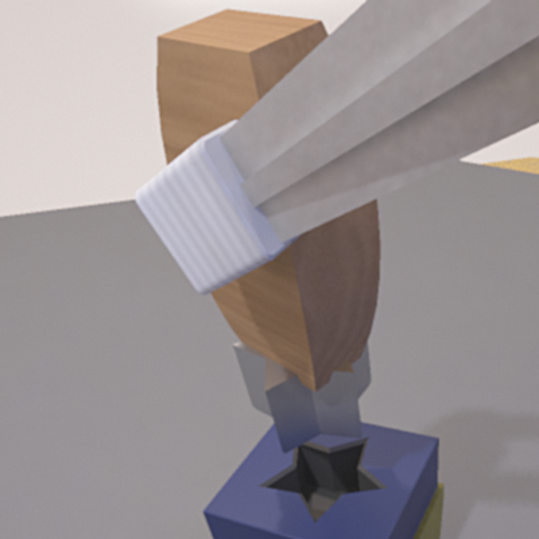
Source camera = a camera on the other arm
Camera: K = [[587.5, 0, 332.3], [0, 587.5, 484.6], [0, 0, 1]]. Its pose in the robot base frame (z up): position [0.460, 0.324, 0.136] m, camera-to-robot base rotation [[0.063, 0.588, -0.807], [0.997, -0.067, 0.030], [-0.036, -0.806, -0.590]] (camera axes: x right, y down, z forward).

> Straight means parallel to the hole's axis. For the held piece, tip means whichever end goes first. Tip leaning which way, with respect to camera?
Away from the camera.
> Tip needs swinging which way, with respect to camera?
Toward the camera.
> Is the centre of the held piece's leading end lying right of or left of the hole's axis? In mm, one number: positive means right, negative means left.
0.1
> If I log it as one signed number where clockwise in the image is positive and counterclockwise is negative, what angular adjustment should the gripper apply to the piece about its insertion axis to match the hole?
-20°
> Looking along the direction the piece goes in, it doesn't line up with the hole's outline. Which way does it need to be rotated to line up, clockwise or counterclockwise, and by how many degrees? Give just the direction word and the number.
counterclockwise 20
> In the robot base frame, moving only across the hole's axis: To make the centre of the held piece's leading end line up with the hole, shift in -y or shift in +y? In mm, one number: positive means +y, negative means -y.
-0.1
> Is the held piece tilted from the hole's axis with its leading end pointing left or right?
right
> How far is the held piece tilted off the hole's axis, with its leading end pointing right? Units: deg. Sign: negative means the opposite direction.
2
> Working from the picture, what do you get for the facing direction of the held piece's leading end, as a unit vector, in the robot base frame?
[-0.25, 0.11, -0.96]
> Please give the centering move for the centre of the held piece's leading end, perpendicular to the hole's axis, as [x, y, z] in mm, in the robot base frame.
[-0.1, -0.1, 0.0]
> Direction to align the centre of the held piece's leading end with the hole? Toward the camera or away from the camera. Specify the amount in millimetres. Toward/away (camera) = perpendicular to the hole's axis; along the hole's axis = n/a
away, 0.1 mm
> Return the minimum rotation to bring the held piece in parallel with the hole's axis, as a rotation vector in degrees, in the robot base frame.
[-2, -6, 0]
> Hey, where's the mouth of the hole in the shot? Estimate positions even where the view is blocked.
(324, 472)
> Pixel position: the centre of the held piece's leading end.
(315, 410)
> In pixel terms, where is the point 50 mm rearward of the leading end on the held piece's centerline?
(272, 203)
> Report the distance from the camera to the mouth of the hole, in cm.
15.6 cm
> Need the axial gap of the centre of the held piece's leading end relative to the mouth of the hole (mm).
20.7 mm
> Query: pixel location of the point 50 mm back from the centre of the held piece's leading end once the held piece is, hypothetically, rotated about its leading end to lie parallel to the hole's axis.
(281, 189)
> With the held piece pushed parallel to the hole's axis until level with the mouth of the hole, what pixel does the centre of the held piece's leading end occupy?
(325, 472)
